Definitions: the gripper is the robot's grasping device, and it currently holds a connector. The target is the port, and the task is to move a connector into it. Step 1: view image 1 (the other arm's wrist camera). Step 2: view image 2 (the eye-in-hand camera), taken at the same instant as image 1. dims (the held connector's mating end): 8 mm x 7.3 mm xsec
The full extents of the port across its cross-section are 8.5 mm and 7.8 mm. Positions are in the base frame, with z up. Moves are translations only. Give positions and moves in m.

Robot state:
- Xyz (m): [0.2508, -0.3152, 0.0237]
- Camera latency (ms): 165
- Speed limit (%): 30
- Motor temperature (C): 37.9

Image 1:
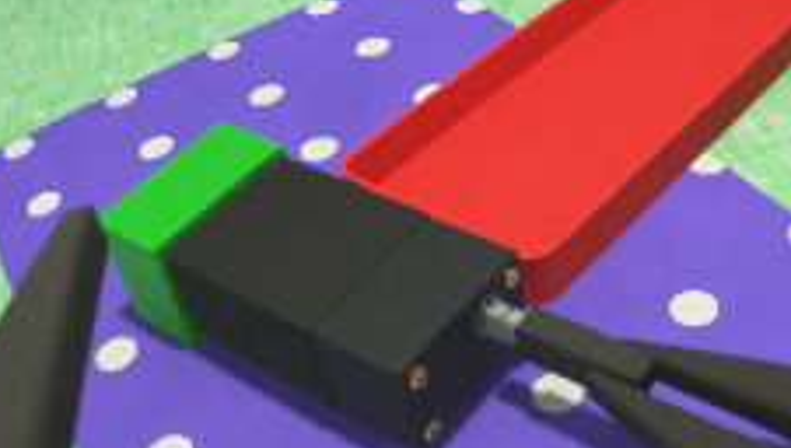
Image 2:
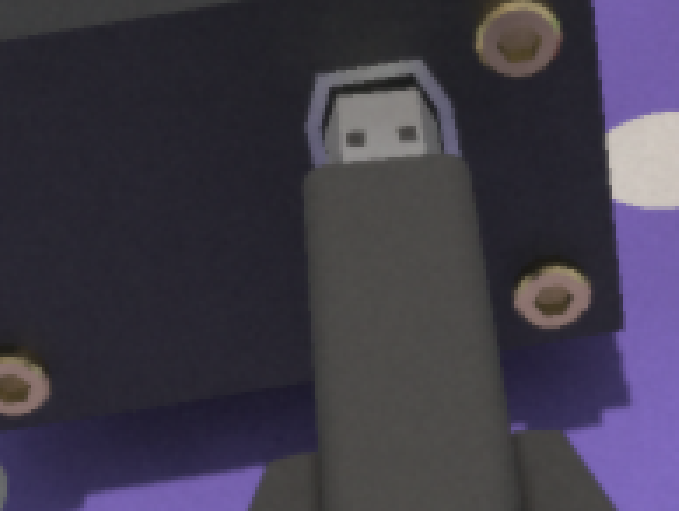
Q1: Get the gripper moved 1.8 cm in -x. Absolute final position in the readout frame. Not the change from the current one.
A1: [0.2328, -0.3152, 0.0237]
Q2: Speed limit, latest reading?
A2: 30%
